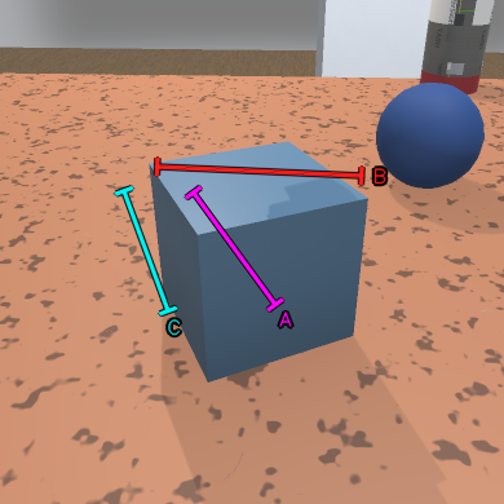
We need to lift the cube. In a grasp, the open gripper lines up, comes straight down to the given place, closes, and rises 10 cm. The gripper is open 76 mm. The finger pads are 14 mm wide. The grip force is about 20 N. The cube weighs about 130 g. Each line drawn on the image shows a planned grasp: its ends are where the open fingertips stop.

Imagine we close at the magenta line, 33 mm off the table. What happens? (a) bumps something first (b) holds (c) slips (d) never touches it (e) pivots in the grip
b
